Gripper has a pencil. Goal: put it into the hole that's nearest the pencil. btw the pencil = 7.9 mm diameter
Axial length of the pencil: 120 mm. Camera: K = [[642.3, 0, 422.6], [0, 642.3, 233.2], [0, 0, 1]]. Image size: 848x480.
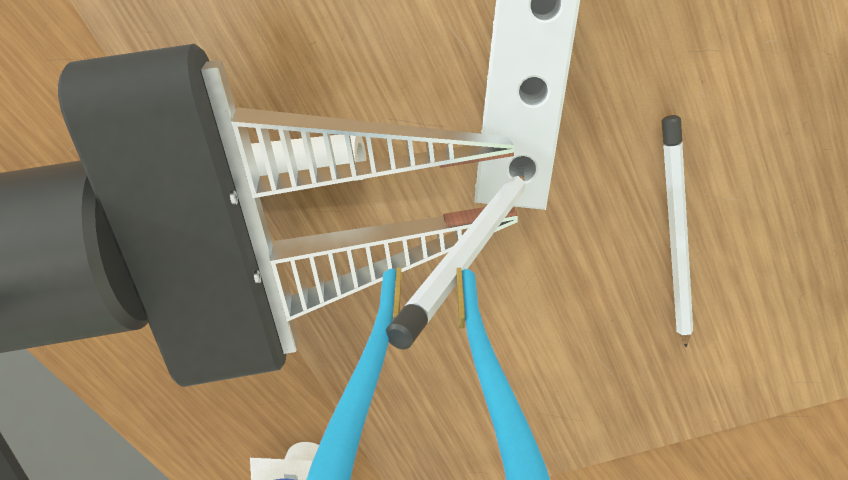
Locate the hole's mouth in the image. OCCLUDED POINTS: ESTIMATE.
(522, 169)
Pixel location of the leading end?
(523, 176)
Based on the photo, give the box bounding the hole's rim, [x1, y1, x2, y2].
[508, 156, 536, 182]
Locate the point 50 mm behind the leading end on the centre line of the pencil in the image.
(484, 226)
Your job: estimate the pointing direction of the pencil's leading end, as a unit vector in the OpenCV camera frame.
[0.40, -0.42, 0.81]
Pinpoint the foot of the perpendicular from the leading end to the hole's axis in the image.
(523, 176)
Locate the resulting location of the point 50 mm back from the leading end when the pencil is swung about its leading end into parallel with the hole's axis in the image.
(527, 226)
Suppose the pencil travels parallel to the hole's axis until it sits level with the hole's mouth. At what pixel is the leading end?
(522, 169)
